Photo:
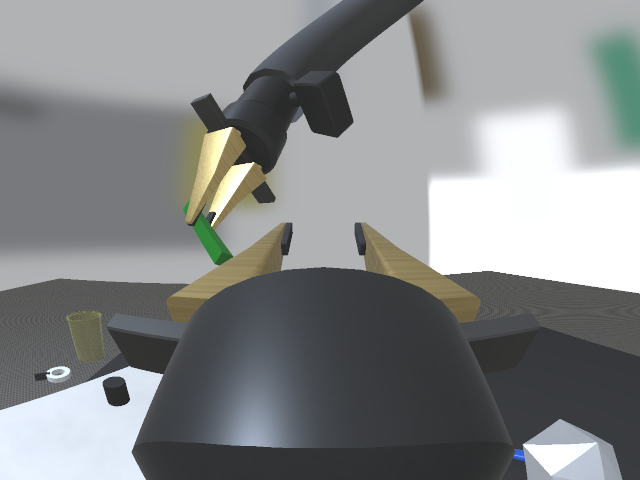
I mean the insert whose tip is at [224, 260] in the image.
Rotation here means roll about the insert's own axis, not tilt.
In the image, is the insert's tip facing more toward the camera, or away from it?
toward
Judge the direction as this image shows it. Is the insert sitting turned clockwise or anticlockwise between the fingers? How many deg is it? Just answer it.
17.9° anticlockwise
